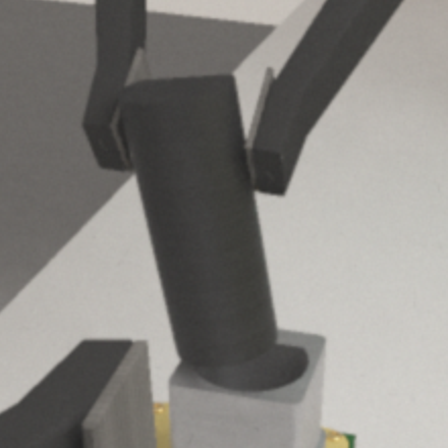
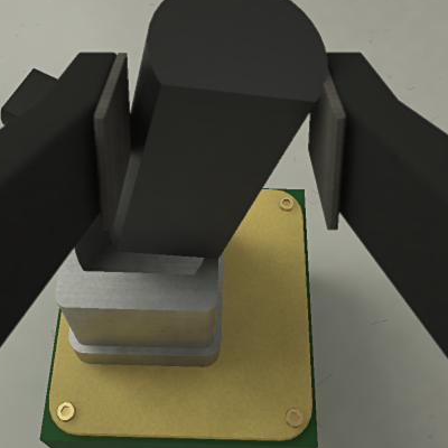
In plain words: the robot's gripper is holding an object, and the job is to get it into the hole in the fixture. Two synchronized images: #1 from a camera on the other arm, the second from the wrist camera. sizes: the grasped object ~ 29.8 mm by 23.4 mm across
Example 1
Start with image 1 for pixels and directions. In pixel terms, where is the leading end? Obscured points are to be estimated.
[227, 340]

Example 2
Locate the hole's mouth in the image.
[250, 359]

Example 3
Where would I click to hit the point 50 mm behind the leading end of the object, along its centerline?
[194, 175]

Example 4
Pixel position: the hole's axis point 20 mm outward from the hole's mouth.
[251, 298]

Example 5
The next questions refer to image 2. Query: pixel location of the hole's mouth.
[142, 230]

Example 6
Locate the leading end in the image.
[169, 221]

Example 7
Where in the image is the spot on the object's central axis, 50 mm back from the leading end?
[210, 120]

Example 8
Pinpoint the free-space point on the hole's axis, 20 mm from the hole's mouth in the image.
[136, 197]

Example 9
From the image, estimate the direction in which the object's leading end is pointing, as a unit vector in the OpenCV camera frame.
[-0.21, 0.56, 0.80]

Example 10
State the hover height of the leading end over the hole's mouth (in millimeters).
5.4 mm

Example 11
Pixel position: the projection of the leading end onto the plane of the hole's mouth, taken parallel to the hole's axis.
[170, 229]

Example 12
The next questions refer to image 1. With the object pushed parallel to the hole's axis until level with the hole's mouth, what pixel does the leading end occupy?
[227, 356]

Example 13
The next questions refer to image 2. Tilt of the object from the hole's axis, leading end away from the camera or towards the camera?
Away

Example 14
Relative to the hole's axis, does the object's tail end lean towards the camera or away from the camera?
Towards

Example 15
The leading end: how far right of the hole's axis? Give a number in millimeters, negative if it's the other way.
+6.9

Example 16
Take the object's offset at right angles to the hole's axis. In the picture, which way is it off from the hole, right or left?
right
